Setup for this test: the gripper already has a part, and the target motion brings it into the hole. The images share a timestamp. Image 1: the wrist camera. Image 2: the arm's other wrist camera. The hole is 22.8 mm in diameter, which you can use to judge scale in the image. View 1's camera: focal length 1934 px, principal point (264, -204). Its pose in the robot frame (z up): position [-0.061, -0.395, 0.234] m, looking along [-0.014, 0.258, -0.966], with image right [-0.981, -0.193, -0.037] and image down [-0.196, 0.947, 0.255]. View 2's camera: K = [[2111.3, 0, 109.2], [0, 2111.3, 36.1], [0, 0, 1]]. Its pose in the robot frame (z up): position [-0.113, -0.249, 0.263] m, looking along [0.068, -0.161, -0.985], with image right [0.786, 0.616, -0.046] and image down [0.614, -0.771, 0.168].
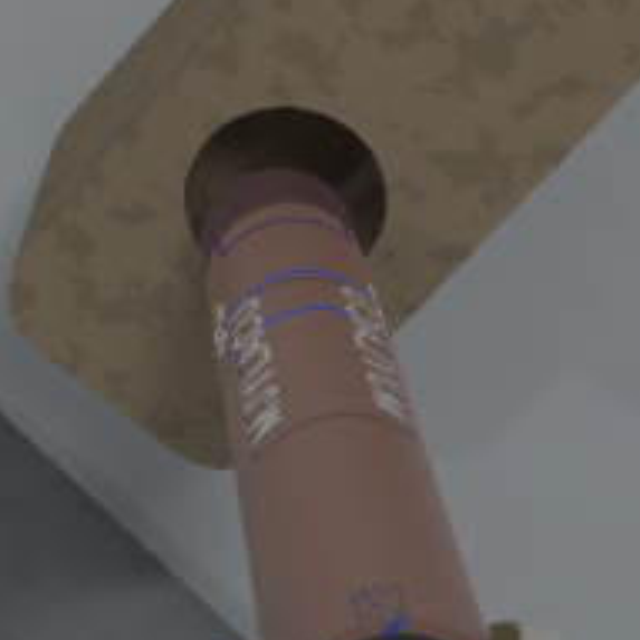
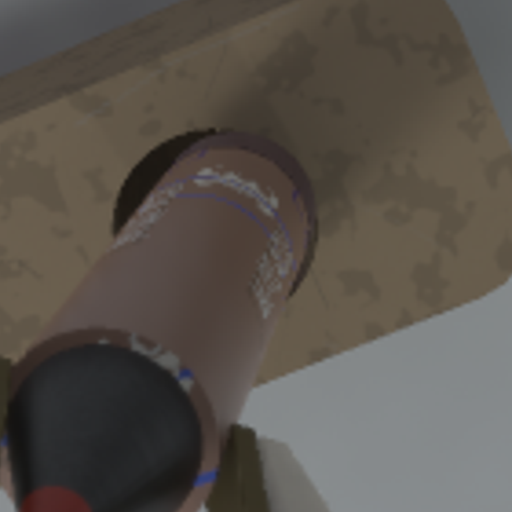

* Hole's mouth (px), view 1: (285, 200)
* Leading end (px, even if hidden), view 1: (276, 235)
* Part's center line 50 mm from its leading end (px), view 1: (336, 487)
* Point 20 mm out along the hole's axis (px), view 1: (280, 289)
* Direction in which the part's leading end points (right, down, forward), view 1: [-0.10, -0.22, 0.97]
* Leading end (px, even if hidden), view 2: (238, 206)
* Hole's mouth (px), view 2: (214, 229)
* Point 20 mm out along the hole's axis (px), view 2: (215, 280)
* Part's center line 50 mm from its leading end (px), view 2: (167, 330)
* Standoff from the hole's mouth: 1.2 mm
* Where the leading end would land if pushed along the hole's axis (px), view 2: (238, 204)
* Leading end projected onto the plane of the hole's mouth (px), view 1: (276, 230)
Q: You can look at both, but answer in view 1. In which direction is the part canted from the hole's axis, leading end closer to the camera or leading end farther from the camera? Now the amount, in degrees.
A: Farther, 2°
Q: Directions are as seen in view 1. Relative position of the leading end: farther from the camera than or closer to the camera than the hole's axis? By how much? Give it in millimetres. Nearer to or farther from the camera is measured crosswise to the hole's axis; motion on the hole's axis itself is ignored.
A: Farther, 3.8 mm
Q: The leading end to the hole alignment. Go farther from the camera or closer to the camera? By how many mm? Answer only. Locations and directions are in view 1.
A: Closer, 3.8 mm
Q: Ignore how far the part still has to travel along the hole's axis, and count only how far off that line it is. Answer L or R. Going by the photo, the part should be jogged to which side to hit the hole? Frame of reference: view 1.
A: R
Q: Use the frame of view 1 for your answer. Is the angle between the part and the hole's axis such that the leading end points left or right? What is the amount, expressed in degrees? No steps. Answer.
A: Left, 8°
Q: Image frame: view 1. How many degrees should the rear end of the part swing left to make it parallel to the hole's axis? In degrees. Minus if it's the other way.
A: 8
